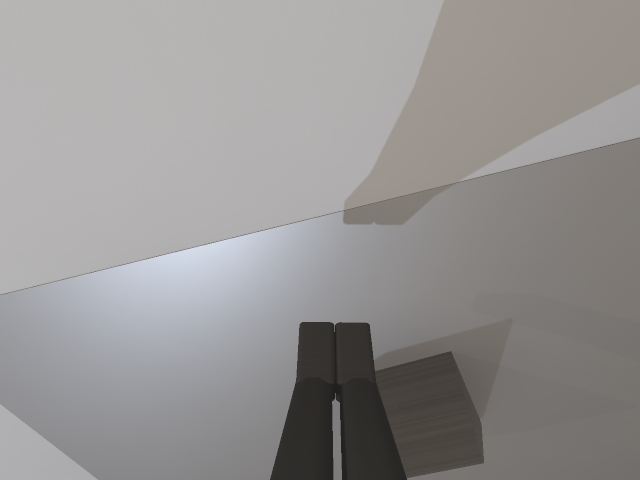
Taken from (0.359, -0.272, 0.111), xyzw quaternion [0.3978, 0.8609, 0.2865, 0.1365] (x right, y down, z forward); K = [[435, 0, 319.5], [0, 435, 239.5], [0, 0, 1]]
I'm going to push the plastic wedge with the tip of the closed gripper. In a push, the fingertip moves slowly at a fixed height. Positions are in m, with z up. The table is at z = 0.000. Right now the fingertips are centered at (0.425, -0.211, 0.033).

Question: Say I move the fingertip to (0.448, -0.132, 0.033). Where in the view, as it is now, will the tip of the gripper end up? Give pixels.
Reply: (457, 459)

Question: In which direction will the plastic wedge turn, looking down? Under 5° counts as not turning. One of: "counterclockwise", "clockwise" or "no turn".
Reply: clockwise
